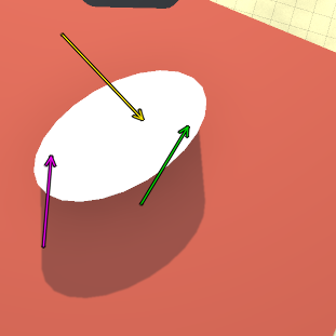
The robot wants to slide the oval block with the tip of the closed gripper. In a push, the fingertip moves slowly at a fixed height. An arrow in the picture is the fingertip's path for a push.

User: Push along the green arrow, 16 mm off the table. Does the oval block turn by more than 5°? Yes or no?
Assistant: Yes
